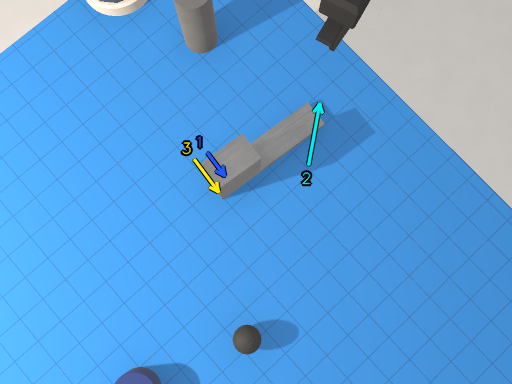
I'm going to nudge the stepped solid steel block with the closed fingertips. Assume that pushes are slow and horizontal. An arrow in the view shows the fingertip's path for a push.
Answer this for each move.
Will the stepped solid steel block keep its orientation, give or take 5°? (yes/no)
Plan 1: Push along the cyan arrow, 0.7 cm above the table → no
